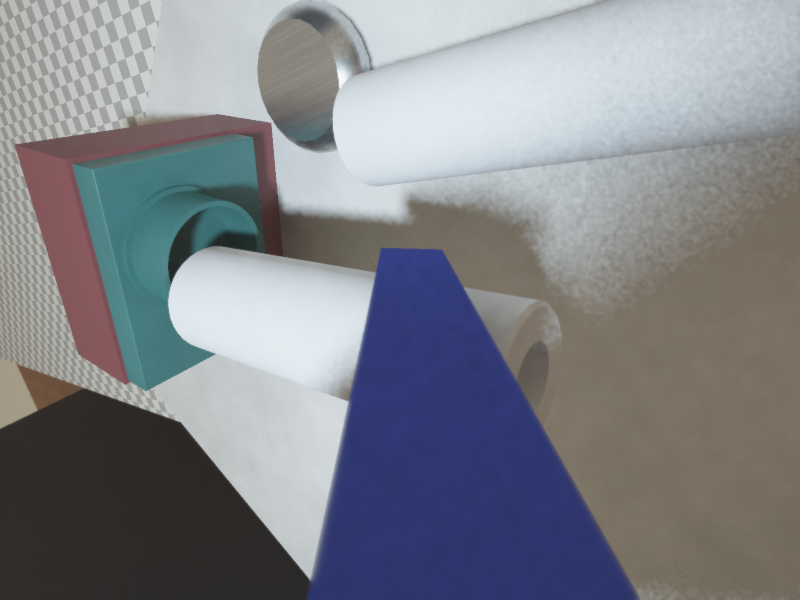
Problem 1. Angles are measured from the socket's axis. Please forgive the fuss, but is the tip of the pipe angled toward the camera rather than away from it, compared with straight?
No
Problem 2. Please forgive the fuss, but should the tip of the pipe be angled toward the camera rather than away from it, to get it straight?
Yes
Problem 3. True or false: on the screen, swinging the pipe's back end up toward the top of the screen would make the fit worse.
True
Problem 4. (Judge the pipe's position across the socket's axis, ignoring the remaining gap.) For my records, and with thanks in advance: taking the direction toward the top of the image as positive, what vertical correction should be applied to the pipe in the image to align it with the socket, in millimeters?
+13 mm
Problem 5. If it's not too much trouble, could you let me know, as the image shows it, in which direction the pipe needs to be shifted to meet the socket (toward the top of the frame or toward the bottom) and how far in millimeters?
Toward the top of the frame, 13 mm
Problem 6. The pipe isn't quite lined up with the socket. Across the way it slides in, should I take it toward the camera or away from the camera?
toward
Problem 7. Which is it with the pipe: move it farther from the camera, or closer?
Move it closer to the camera, 4 mm.
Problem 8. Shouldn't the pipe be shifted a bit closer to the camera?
Yes
